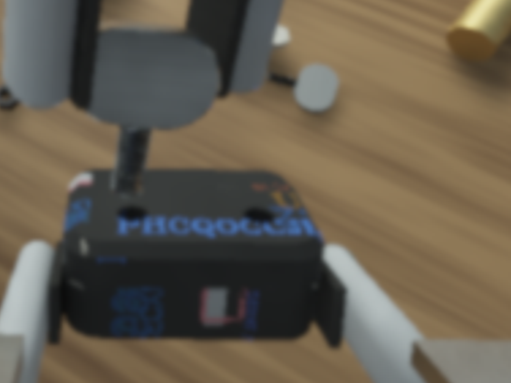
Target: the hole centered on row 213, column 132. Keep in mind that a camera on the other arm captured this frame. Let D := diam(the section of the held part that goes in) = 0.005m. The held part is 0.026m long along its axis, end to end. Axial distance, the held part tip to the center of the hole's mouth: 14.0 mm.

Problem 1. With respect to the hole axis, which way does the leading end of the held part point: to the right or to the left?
Left

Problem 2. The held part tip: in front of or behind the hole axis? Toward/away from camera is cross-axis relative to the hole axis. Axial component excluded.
In front

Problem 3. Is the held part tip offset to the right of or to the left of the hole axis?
Left

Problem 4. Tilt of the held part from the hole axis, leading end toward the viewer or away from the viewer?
Away
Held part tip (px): (126, 189)
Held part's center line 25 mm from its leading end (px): (149, 35)
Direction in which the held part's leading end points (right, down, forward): [-0.11, 0.88, 0.47]
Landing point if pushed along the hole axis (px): (125, 264)
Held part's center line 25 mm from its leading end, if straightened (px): (130, 29)
